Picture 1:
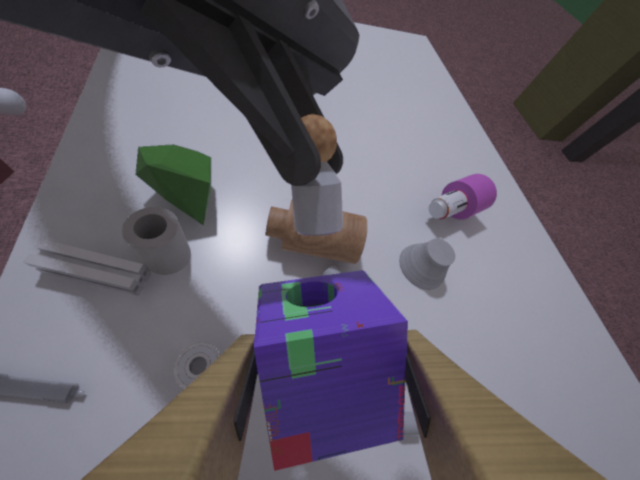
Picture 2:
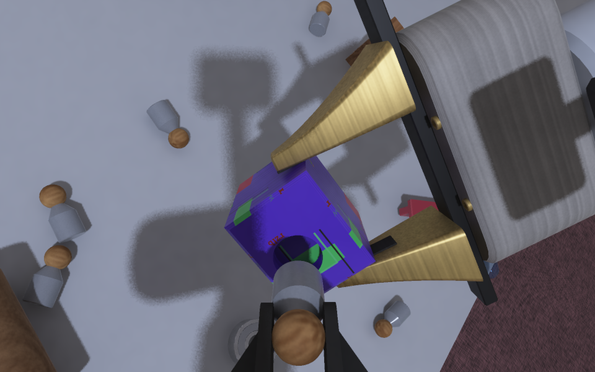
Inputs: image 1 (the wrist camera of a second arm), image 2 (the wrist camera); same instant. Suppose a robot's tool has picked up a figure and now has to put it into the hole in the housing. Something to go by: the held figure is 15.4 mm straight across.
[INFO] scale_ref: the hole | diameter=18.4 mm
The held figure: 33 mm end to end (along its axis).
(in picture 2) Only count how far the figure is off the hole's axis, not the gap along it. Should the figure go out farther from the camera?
Yes
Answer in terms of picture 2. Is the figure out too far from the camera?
No
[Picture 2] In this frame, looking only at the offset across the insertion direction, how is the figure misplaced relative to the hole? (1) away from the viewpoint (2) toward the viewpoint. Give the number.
2
